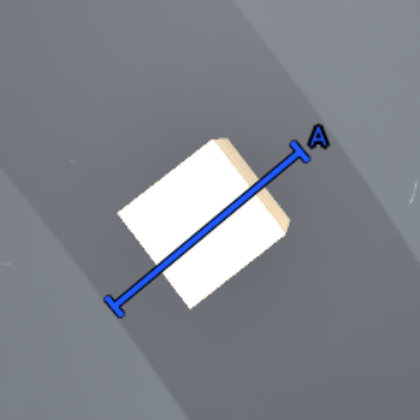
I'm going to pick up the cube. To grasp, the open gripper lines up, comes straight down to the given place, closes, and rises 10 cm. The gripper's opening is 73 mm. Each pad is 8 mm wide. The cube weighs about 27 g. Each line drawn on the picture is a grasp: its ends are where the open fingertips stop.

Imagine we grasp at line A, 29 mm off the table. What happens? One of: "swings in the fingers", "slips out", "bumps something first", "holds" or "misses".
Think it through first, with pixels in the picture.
Open fingertips: (114, 306) and (299, 151)
Way in: clear.
The fingers overlap it by 6 mm from their tips.
Width at the pads: 35 mm
Once gripped, the pads press on it head-on.
Weight: about 27 g
Center of mass: (210, 216), 2 mm horizontally from the middle of where it's gripped
The pads can hold that.
Answer: holds
